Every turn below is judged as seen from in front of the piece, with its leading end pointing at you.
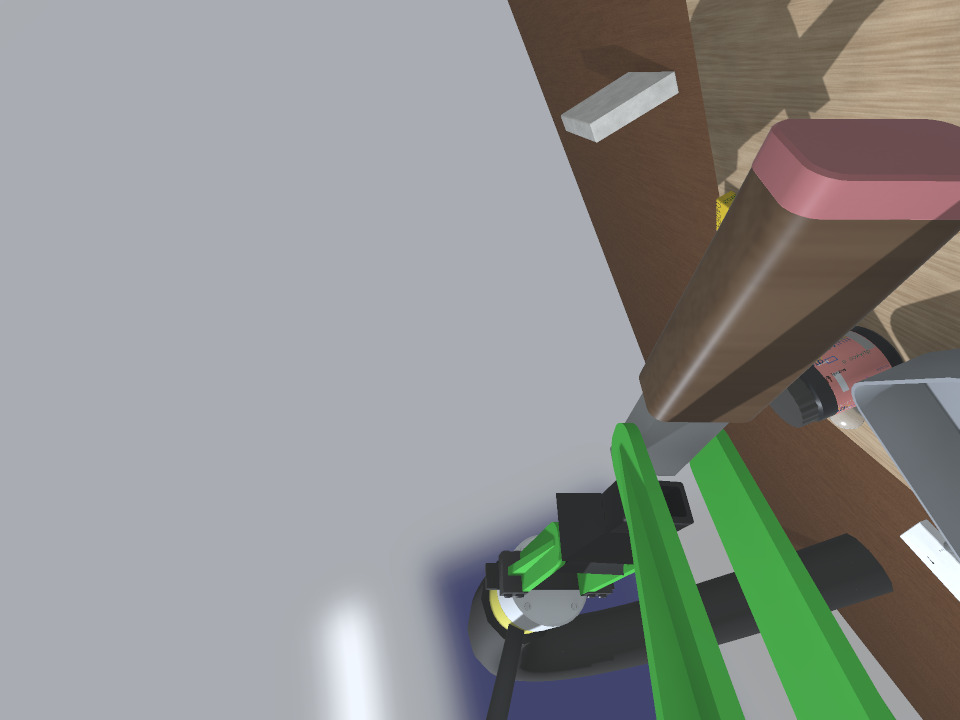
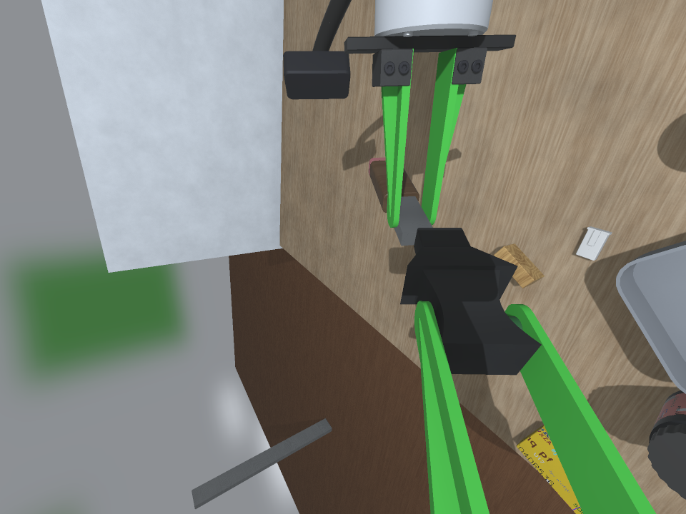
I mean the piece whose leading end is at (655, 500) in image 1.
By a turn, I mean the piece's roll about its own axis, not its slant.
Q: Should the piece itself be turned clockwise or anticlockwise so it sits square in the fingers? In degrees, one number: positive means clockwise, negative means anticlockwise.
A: -2

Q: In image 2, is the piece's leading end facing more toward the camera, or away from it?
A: Away

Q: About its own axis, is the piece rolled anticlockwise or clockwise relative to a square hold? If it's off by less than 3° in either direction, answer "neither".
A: neither
